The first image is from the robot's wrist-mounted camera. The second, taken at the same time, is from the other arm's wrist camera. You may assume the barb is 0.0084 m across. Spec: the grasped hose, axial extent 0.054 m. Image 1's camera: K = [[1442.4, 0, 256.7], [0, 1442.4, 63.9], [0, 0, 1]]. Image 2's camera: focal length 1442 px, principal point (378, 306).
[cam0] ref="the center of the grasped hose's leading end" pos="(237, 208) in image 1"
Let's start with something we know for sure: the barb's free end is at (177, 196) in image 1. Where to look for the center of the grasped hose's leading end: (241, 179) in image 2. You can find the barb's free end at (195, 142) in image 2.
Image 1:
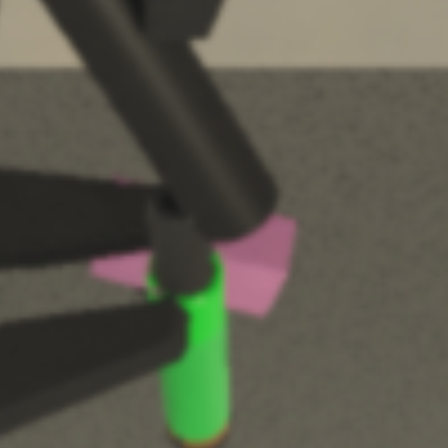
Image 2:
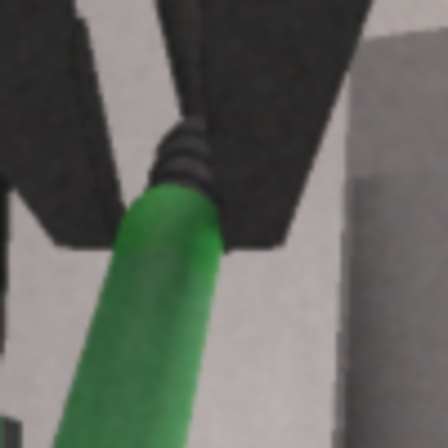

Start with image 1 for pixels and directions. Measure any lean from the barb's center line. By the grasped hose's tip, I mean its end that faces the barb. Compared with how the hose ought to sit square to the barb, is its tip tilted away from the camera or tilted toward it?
Toward it
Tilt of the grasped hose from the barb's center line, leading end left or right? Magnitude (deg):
Right, 22.9°
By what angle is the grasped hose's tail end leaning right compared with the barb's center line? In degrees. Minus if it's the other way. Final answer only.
-22.9
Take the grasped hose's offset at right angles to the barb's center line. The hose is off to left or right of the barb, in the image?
Right
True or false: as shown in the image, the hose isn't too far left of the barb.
True
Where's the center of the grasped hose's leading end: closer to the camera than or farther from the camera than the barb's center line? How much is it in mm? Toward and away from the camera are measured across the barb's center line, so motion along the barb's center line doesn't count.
Closer, 5.2 mm
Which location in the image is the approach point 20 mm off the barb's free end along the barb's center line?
(170, 111)
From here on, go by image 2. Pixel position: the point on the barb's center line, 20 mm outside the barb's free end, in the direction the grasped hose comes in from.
(212, 74)
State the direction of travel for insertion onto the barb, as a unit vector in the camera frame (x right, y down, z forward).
[0.00, 0.53, -0.85]
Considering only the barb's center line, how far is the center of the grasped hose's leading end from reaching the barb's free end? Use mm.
5.7 mm
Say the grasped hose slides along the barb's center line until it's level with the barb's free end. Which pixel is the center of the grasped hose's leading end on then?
(238, 201)
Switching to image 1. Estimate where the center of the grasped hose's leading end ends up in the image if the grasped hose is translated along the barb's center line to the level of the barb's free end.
(238, 230)
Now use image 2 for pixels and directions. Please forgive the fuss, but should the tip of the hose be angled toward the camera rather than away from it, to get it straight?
Yes
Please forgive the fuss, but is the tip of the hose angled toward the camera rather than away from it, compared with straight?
No
